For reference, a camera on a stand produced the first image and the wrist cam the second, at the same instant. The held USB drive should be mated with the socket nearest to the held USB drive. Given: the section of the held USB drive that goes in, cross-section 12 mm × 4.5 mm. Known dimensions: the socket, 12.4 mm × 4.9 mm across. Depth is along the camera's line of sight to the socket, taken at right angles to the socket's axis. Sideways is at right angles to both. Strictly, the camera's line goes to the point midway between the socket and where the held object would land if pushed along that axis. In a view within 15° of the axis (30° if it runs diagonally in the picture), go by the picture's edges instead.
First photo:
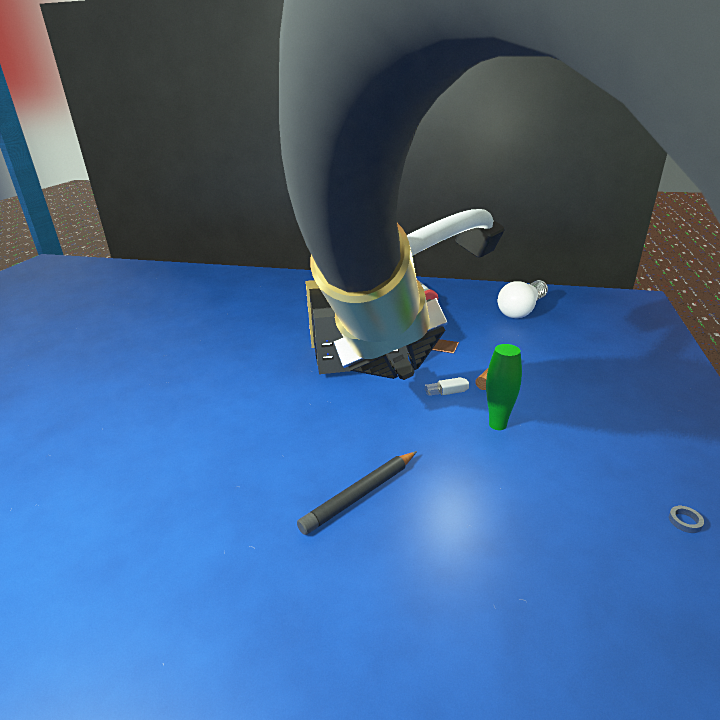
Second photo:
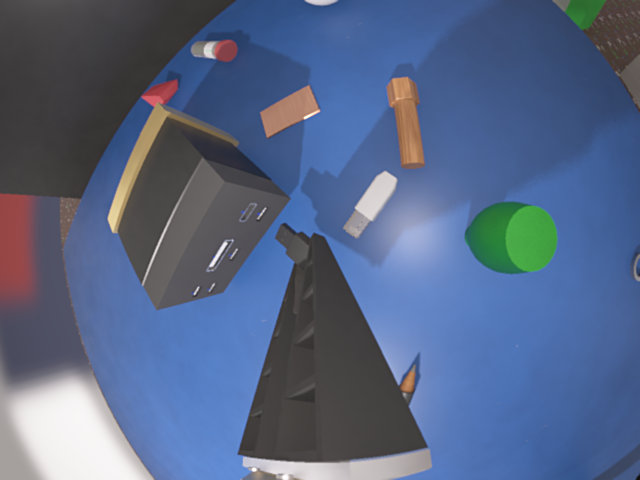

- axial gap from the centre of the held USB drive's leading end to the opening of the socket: 17.3 mm
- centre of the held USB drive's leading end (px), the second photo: (279, 230)
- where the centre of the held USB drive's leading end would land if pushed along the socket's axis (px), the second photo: (262, 212)
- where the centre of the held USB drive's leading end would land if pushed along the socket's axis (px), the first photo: (394, 350)
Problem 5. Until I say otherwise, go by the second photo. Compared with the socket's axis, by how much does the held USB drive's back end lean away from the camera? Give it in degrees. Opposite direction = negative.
0
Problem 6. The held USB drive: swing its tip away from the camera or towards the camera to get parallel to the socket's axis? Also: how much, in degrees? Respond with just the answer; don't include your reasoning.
0 degrees
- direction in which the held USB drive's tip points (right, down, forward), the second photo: [-0.73, -0.62, 0.28]
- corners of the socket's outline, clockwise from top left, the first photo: (388, 350), (399, 349), (399, 352), (388, 354)
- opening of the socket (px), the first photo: (393, 351)
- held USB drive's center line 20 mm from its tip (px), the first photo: (403, 367)
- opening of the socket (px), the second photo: (263, 214)
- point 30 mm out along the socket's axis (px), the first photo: (399, 365)
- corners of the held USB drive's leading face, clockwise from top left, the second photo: (280, 223), (285, 222), (278, 236), (274, 238)
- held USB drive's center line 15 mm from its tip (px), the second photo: (296, 245)
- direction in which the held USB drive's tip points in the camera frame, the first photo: [-0.21, -0.50, 0.84]
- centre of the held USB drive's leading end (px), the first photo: (398, 357)
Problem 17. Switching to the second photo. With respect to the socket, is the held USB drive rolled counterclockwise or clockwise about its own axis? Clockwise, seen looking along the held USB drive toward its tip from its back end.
counterclockwise
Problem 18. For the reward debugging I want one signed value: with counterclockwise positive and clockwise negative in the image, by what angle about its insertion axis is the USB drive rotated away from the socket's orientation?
20°
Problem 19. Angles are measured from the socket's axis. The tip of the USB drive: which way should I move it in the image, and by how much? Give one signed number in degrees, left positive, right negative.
-4°
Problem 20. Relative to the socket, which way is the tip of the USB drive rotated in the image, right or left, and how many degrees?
Left, 4 degrees
